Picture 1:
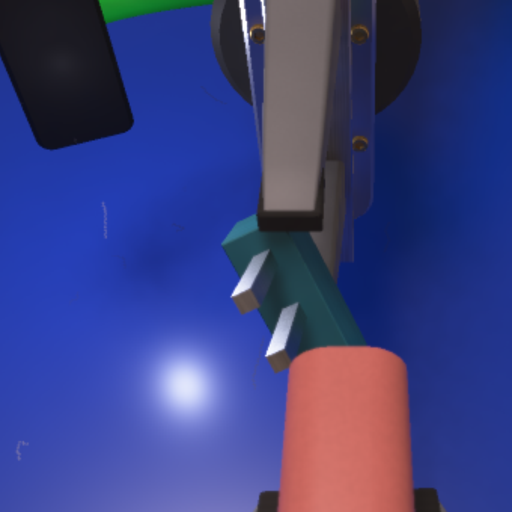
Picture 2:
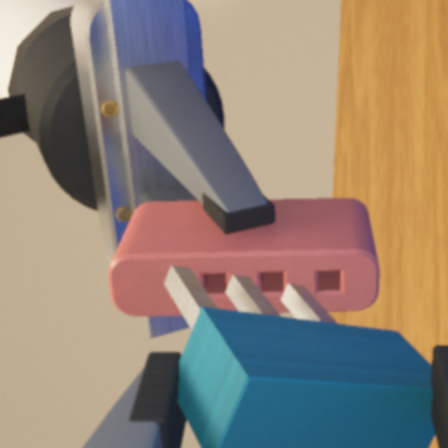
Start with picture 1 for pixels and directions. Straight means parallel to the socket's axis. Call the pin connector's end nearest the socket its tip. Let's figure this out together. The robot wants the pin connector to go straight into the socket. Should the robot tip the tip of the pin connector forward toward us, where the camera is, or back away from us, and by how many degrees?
Back away from us, 26 degrees.

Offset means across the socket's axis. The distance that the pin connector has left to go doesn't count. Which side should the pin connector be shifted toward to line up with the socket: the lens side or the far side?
the far side

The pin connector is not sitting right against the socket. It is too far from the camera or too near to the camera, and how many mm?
Too near to the camera, by 4.2 mm.

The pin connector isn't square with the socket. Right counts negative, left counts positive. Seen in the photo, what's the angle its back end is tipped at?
-4°

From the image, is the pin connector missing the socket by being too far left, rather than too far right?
Yes
